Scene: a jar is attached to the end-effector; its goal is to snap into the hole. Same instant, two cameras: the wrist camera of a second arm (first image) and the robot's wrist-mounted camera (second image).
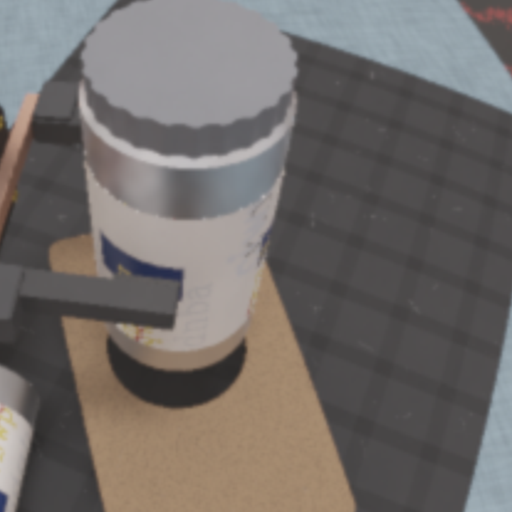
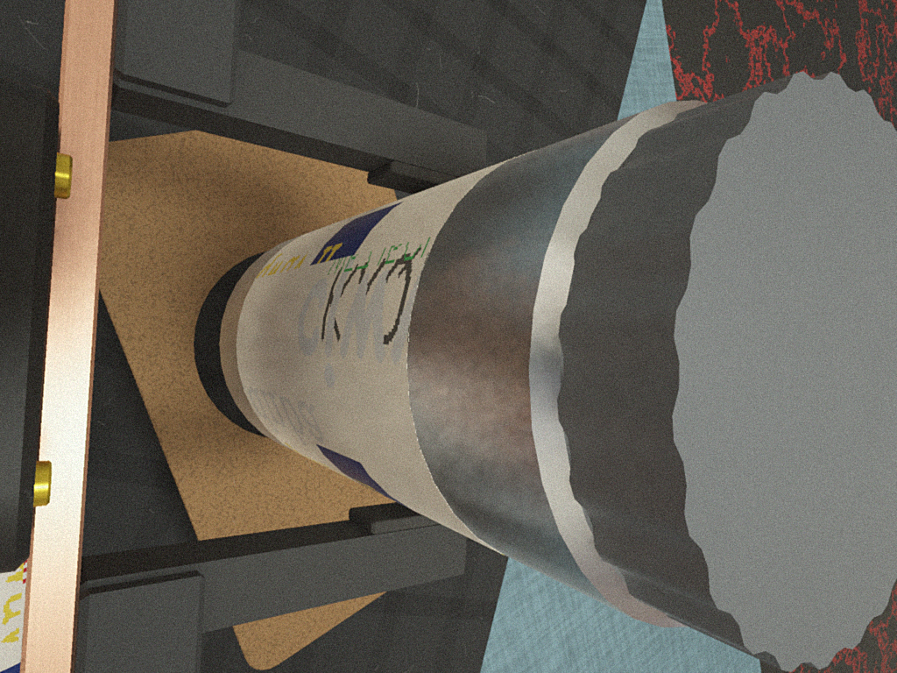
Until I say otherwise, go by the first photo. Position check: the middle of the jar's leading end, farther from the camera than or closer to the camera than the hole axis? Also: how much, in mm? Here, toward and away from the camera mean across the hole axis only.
1 mm farther

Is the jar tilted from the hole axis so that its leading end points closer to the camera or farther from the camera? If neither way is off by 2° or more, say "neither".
neither

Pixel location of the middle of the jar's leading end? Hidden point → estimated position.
[177, 305]

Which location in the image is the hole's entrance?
[176, 344]

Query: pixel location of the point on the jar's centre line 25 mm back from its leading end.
[178, 271]

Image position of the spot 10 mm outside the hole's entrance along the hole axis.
[177, 333]

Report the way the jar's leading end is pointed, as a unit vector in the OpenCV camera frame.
[-0.01, 0.44, 0.90]

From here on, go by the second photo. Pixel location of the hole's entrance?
[295, 344]

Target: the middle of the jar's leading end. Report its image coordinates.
[331, 343]

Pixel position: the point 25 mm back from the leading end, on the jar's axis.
[370, 345]

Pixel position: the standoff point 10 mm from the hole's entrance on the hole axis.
[306, 344]

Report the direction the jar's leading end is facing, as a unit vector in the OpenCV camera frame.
[-0.57, -0.01, 0.82]

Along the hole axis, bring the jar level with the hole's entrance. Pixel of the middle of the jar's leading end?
[293, 341]

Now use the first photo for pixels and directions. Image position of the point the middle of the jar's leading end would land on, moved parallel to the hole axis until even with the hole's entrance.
[175, 342]
